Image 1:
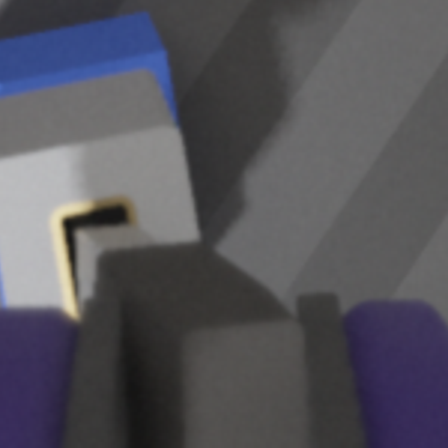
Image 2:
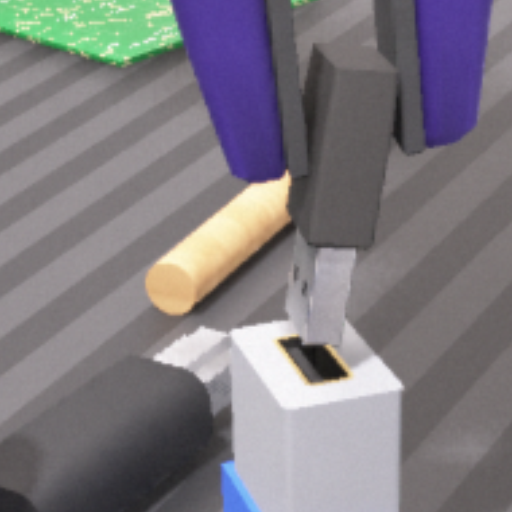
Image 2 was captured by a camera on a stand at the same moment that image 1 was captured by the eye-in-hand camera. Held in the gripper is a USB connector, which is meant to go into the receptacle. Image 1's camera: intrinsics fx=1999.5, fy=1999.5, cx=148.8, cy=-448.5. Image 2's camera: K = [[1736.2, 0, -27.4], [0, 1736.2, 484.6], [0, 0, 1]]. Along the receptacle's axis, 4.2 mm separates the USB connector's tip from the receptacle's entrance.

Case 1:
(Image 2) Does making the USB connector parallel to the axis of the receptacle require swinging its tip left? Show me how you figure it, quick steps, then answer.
Tip at (312, 327)
30 mm back along its center line: (352, 75)
If it were straight, that would be at (310, 82)
The difference has a component of 42.2 px right
At about 9.23 px/mm, that's 42.2 / 9.23 = 4.6 mm
Its tail end leans asin(4.6 / 30) = 9° that way, so its tip points left
Answer: no

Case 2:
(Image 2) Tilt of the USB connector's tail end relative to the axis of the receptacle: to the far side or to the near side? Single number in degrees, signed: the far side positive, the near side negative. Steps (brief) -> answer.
If it were straight, the USB connector would be seen about 64° from end-on
It's seen about 70° from end-on
Its tail end leans 70 - 64 = 6° to the far side, so its tip points to the near side
Answer: 6

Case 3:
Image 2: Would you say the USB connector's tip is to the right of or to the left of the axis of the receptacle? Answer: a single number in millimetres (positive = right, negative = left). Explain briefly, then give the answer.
Tip at (312, 327), receptacle at (312, 358)
Gap along the axis ≈ 4.2 mm
Pushed straight in, it lands at (312, 358)
Its miss has a component of 0.5 px left
Scale that way ≈ 8.48 px/mm
Offset = 0.5 / 8.48 = 0.1 mm
Answer: -0.1

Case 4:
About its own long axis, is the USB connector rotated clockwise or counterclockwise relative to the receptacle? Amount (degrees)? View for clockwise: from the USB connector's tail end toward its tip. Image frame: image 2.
9° clockwise

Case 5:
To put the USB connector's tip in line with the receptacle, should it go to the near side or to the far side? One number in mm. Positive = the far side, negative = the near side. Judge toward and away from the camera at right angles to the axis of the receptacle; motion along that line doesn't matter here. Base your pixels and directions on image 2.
0.1

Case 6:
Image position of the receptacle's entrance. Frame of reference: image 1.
(107, 294)

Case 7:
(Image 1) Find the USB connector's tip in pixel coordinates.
(110, 315)

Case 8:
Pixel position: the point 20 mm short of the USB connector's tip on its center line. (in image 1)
(188, 392)

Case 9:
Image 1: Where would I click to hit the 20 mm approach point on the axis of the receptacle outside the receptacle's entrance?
(128, 399)

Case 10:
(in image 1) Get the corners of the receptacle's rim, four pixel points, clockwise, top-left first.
(58, 215), (126, 201), (156, 374), (88, 388)

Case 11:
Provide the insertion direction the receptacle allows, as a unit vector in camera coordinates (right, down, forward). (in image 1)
[-0.09, 0.05, 1.00]

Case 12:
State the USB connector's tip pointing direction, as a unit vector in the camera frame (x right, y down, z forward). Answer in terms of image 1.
[-0.25, 0.13, 0.96]

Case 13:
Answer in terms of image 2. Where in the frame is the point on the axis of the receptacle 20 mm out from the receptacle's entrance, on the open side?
(311, 202)

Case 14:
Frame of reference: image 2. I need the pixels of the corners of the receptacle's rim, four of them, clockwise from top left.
(276, 340), (314, 333), (351, 377), (310, 384)

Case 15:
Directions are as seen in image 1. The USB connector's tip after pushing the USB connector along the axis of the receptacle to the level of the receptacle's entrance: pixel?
(106, 296)
